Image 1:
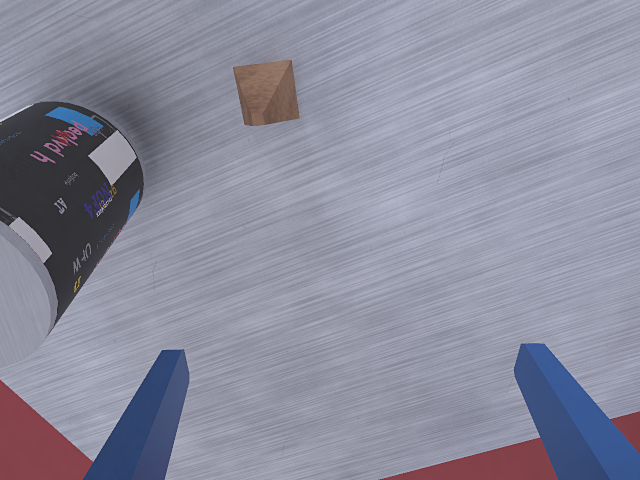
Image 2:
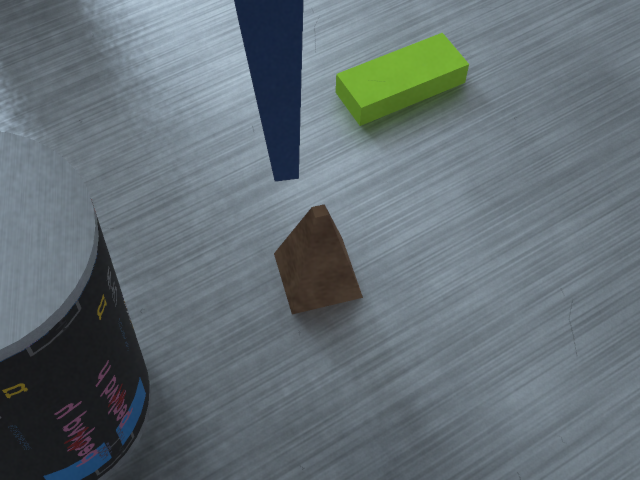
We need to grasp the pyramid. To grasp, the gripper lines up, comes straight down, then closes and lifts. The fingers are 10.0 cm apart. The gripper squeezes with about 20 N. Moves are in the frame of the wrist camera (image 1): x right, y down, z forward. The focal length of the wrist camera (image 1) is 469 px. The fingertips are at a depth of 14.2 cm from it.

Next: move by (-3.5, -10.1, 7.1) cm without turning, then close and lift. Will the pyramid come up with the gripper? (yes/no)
yes

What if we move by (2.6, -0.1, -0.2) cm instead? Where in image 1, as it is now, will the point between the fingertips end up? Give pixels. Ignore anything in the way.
(441, 357)

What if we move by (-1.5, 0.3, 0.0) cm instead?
(302, 369)

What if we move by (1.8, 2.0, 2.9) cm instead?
(395, 394)

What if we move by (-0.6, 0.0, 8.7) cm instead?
(328, 314)
